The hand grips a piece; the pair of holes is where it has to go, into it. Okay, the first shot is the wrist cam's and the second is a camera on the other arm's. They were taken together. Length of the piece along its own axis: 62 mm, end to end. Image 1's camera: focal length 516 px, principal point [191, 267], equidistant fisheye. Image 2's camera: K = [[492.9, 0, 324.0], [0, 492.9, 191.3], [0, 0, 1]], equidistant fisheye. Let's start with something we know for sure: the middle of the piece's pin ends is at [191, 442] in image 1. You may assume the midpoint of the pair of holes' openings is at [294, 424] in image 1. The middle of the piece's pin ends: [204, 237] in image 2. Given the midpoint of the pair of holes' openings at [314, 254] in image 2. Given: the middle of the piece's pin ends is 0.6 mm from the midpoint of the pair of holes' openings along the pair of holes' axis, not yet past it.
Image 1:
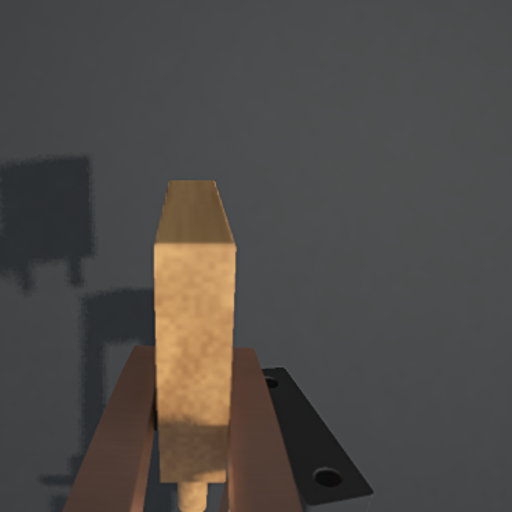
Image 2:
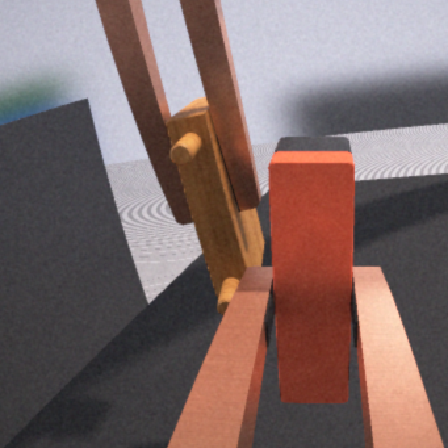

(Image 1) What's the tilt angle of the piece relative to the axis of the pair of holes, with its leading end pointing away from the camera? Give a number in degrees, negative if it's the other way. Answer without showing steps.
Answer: 1.3
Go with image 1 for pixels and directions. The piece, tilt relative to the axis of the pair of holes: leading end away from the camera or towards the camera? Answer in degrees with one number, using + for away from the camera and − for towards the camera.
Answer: 1.3
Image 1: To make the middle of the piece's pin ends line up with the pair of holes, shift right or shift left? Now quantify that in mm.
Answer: 26.9 mm right
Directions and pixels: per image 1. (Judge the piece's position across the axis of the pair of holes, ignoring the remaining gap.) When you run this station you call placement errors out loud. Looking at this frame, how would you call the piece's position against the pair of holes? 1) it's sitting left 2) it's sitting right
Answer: 1
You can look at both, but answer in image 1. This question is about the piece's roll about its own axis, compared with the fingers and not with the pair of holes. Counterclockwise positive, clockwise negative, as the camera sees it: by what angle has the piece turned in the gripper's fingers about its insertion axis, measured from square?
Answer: 2.3°
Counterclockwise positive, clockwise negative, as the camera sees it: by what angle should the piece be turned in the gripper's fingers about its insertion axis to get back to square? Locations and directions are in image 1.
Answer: -2.3°
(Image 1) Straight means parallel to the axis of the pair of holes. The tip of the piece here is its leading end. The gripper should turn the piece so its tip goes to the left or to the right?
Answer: So the tip goes to the left.
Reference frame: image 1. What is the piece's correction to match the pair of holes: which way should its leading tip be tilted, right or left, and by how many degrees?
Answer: Left, 2.9 degrees
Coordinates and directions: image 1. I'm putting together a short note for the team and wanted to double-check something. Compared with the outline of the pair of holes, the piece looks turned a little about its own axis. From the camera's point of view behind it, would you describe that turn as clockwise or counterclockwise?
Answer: Clockwise
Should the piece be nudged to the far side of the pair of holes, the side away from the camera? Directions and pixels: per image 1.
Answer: Yes
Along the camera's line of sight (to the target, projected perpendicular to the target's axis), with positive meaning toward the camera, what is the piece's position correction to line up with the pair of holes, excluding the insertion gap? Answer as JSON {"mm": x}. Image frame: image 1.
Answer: {"mm": -15.4}
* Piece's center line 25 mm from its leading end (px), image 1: [192, 358]
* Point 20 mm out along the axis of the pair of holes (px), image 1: [305, 362]
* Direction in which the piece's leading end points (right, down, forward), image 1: [0.00, 0.95, 0.32]
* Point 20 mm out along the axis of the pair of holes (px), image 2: [315, 226]
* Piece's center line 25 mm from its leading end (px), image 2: [217, 205]
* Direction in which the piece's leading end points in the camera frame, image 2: [0.06, 0.32, -0.95]
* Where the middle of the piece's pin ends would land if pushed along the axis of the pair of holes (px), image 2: [203, 237]
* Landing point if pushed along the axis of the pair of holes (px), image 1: [191, 444]
